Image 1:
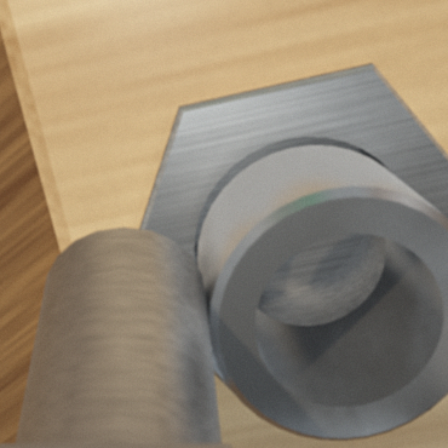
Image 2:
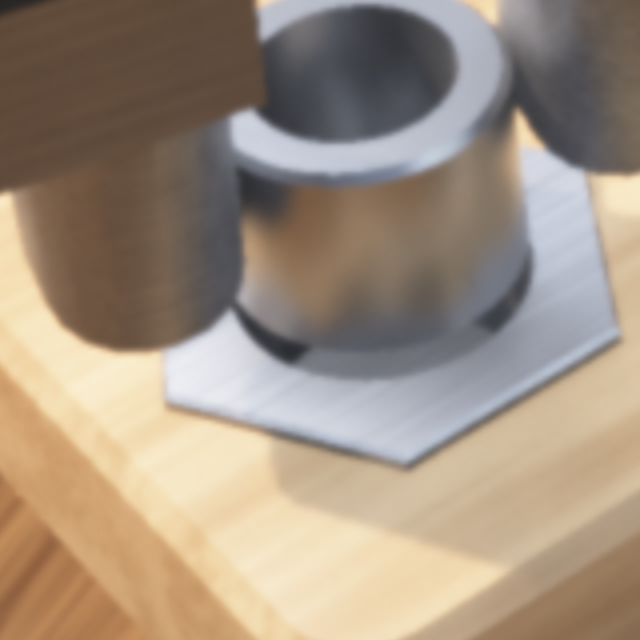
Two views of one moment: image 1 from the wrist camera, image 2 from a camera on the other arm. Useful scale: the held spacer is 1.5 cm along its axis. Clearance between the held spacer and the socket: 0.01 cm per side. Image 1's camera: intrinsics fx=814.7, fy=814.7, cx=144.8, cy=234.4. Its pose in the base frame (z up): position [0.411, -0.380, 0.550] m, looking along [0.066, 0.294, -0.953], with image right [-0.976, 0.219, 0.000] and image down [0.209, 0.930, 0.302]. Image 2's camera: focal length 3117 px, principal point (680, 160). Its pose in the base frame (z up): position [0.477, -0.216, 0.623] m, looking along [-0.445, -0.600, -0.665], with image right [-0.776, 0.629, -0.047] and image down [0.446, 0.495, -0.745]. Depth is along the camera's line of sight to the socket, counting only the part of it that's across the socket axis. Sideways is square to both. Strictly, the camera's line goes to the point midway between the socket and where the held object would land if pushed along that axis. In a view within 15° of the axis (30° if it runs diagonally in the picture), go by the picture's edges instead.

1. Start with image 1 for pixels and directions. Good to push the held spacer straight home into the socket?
Yes. It's lined up and straight, so push it straight in.
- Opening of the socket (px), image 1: (304, 245)
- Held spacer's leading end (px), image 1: (309, 255)
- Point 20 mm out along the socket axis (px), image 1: (356, 333)
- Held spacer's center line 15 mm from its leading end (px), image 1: (348, 322)
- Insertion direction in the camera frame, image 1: [0.00, -0.30, 0.95]
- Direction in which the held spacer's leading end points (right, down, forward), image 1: [0.00, -0.30, 0.95]
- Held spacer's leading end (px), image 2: (377, 243)
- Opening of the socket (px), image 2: (381, 271)
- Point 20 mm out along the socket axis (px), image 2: (347, 45)
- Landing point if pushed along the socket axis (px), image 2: (382, 272)
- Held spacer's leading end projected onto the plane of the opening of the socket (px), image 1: (304, 246)

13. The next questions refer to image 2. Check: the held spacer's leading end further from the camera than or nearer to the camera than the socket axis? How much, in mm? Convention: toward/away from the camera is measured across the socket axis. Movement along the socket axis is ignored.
0 mm
